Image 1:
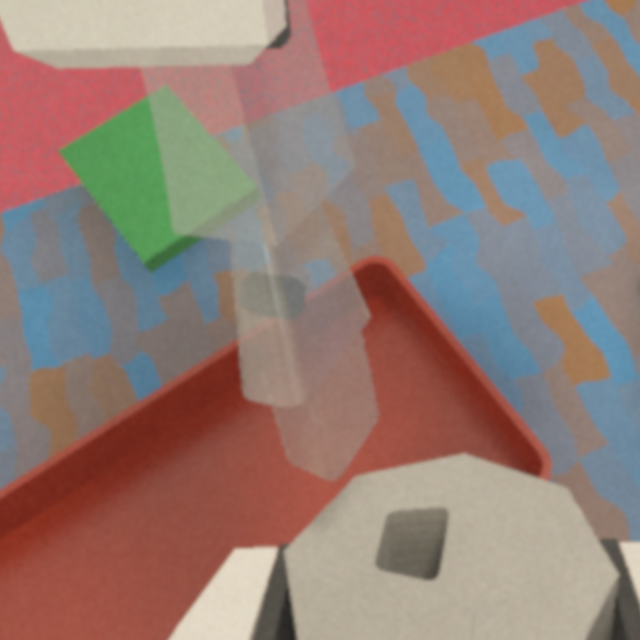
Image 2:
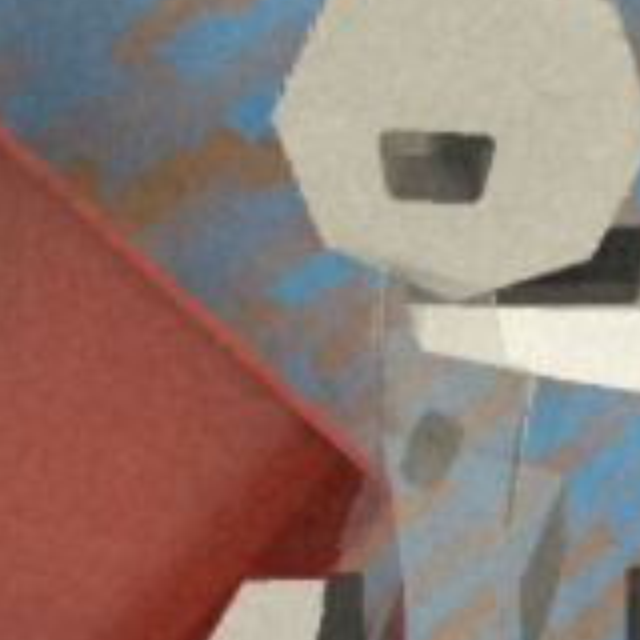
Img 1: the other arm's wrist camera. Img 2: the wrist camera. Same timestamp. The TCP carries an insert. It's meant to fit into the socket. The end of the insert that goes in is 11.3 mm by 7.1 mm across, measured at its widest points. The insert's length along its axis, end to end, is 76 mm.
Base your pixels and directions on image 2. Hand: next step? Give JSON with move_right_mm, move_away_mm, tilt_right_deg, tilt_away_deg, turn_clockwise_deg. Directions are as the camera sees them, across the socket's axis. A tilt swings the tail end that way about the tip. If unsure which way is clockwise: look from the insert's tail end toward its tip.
{"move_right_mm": -0.4, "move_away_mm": -8.3, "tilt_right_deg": -6, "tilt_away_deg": -4, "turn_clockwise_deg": -16}

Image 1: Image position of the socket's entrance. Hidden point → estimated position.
(412, 540)

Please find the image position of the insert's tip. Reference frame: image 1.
(332, 441)

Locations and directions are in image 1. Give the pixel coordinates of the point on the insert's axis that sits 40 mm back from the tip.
(246, 109)

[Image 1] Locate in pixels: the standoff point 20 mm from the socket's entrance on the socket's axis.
(402, 404)

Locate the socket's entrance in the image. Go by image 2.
(435, 167)

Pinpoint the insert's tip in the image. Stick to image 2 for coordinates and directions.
(428, 305)

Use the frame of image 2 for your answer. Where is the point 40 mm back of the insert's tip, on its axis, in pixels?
(460, 586)

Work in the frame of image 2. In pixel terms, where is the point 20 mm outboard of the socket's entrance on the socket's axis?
(428, 249)

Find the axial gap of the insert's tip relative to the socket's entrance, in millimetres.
14.5 mm

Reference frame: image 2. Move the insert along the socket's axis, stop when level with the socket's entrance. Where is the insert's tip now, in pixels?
(433, 242)

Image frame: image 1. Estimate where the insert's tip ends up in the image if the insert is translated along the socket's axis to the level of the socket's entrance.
(344, 537)
